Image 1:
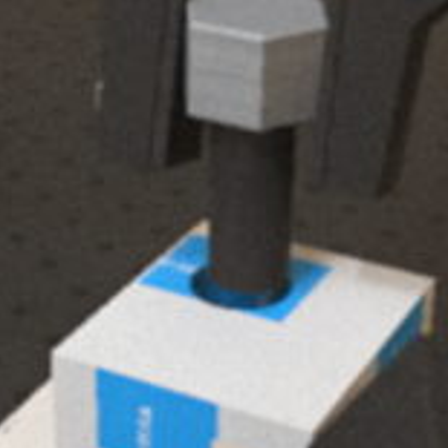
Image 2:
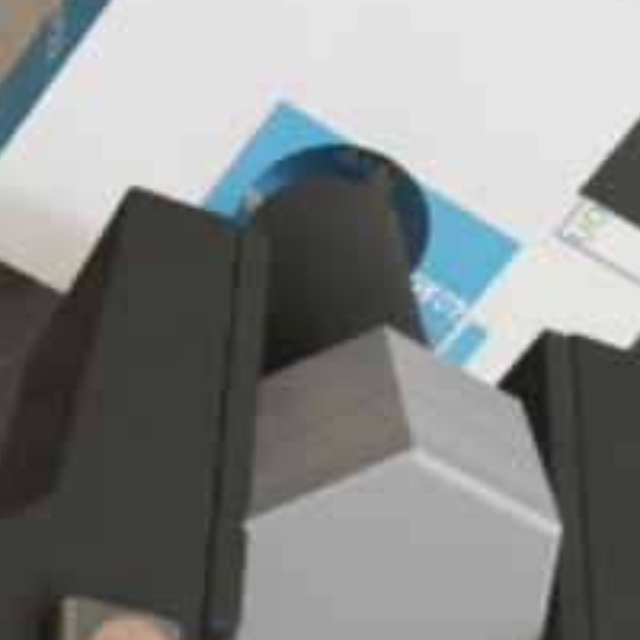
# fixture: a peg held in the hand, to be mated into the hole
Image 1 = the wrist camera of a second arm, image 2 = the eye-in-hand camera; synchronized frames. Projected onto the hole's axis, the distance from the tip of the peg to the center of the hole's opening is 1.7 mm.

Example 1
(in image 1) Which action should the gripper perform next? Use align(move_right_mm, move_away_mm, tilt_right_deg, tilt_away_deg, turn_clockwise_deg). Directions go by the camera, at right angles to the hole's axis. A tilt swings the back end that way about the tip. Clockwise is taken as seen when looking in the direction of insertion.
align(-1.1, -0.4, 0, 0, 0)
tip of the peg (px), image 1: [248, 272]
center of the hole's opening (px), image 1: [240, 284]
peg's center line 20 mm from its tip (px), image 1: [252, 149]
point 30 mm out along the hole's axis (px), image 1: [246, 97]
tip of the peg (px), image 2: [319, 247]
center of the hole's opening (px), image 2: [331, 232]
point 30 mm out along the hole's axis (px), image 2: [383, 467]
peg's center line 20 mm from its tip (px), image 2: [350, 397]
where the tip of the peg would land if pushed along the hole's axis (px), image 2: [316, 235]
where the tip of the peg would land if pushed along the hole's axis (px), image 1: [248, 282]

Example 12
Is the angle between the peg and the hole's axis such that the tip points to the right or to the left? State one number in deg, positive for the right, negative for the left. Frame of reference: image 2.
0
